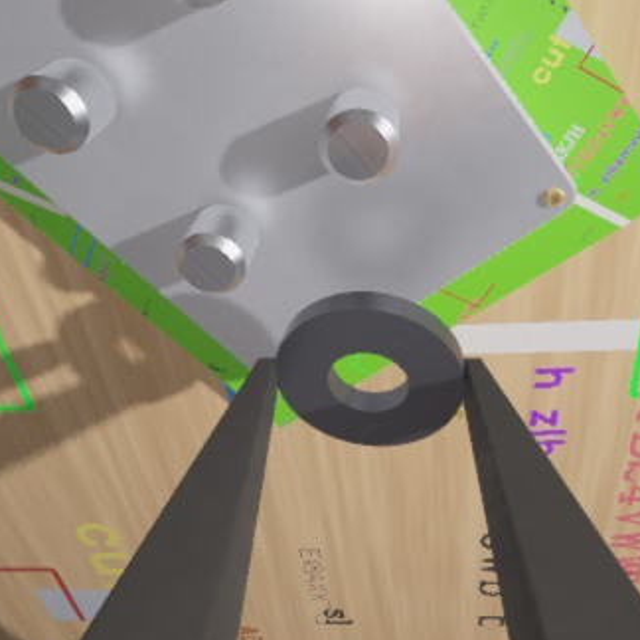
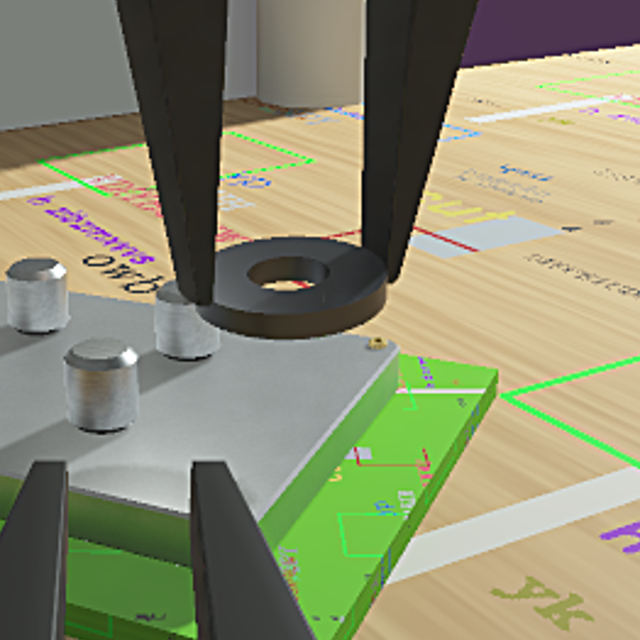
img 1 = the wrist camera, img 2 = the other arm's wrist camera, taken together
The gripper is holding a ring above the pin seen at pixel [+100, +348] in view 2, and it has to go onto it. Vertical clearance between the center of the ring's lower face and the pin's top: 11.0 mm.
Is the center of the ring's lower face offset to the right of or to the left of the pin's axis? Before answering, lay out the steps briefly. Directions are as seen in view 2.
Leading end at (289, 298), pin at (100, 348)
Gap along the axis ≈ 11.0 mm
Pushed straight on, it lands at (288, 345)
Its miss has a component of 188.3 px to the right
Scale that way ≈ 4.57 px/mm
Offset = 188.3 / 4.57 = 41.2 mm
=> right
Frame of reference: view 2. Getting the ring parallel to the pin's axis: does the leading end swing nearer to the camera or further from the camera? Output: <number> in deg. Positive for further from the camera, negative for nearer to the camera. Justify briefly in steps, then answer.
Leading end at (289, 298)
10 mm back along its center line: (287, 255)
If it were straight, that would be at (289, 253)
The difference has a component of 1.2 px nearer to the camera
At about 1.5 px/mm, that's 1.2 / 1.5 = 0.8 mm
Its rear end leans asin(0.8 / 10) = 5° that way, so its leading end points further from the camera
=> -5
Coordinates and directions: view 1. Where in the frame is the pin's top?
(208, 268)
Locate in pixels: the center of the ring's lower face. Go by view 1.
(371, 364)
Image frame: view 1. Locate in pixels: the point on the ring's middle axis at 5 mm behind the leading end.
(368, 380)
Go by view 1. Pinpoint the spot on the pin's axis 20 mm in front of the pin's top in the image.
(181, 322)
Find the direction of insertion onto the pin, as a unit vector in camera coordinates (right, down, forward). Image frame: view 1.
[0.06, -0.53, 0.85]
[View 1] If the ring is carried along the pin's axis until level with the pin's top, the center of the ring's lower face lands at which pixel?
(373, 333)
